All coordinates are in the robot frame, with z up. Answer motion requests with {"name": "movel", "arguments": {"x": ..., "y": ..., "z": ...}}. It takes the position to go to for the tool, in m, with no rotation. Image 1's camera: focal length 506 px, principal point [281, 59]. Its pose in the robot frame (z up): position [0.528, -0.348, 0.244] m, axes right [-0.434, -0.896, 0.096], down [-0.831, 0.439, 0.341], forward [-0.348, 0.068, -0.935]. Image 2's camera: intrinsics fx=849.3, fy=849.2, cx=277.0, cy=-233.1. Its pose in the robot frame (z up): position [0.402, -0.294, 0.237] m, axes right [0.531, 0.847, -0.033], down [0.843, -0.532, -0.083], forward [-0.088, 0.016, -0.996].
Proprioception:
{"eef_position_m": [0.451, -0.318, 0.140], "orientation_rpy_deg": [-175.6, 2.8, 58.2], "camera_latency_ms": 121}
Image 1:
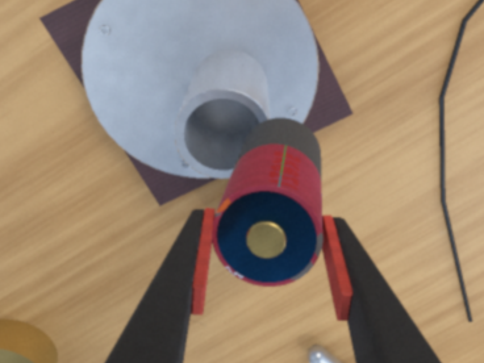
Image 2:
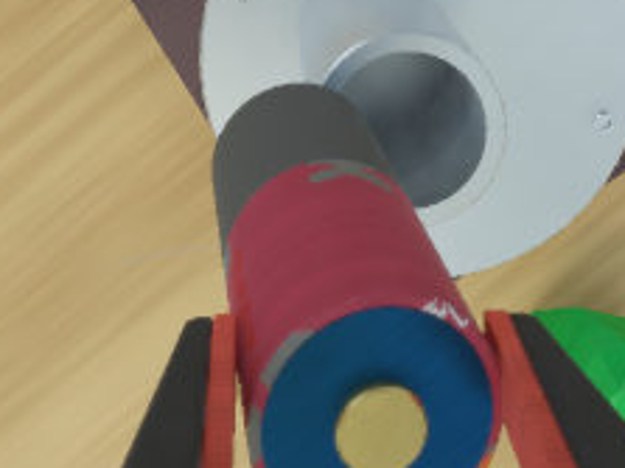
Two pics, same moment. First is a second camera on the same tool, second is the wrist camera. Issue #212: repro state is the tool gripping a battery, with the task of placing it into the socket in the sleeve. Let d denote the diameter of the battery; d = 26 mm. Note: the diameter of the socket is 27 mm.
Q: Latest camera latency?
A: 121 ms
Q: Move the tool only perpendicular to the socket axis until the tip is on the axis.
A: {"name": "movel", "arguments": {"x": 0.462, "y": -0.301, "z": 0.139}}
